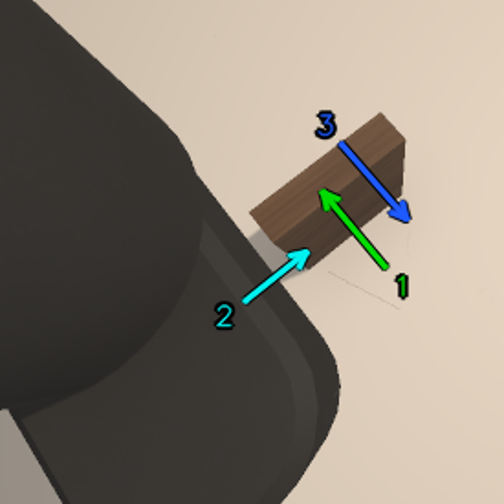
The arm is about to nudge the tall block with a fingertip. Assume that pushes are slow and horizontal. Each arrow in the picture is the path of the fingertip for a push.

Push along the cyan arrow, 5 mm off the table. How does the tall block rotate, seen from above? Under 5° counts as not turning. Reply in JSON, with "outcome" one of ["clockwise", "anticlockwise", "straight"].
{"outcome": "straight"}
